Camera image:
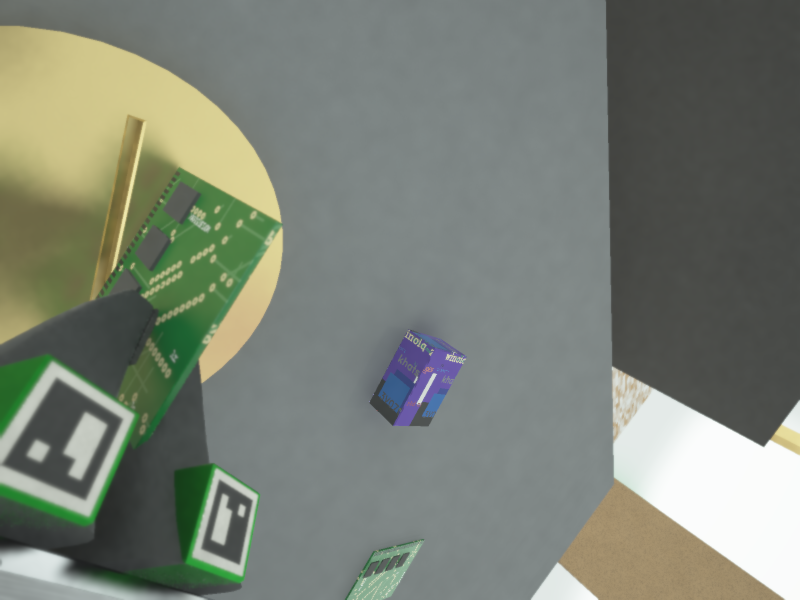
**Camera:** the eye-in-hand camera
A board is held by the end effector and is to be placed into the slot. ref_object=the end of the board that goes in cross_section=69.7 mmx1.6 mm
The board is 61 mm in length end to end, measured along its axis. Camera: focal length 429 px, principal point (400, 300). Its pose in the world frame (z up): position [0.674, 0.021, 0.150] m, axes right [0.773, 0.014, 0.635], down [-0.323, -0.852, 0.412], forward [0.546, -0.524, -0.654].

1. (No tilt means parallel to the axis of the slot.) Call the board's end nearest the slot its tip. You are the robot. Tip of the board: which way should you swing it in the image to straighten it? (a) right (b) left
a
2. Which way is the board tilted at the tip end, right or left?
Left
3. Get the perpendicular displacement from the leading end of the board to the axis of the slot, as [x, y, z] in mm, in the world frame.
[0.6, 6.8, 0.0]
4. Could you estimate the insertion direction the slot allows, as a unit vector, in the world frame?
[0.00, 0.00, -1.00]
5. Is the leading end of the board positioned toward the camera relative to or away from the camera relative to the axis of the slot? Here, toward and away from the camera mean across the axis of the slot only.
Away
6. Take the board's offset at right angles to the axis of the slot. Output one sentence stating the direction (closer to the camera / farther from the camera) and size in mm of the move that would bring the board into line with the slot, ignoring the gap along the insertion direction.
Move it 6.7 mm closer to the camera.
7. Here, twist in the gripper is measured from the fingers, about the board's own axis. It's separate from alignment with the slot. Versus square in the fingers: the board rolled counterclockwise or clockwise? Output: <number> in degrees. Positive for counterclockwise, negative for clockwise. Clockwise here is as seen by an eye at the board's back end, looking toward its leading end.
23
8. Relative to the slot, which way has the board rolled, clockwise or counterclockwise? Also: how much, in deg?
18° clockwise
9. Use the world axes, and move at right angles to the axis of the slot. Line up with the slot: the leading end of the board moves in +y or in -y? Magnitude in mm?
6.8 mm +y
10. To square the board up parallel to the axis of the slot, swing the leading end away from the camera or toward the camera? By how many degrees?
1° toward
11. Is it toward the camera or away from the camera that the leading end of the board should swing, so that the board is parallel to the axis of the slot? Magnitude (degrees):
1° toward
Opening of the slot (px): (110, 245)
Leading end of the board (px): (117, 269)
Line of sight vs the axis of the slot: 21°
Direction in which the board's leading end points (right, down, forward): [-0.66, -0.38, 0.65]
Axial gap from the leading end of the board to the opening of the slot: 1.5 mm
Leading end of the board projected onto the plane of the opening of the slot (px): (116, 267)
